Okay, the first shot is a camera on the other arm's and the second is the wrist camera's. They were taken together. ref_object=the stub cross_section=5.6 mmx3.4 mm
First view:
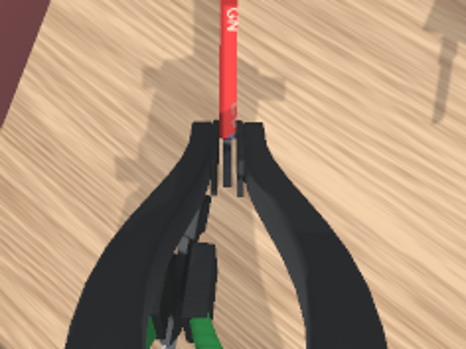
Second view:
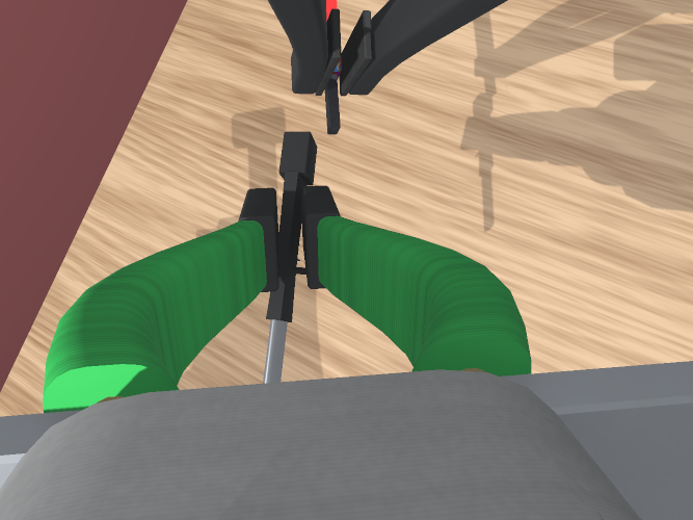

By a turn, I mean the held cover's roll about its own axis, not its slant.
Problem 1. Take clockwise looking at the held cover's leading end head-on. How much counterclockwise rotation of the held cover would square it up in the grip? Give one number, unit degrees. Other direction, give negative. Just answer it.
14

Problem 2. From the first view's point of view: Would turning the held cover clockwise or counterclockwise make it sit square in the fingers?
counterclockwise

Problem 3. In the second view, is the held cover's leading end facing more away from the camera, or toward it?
away
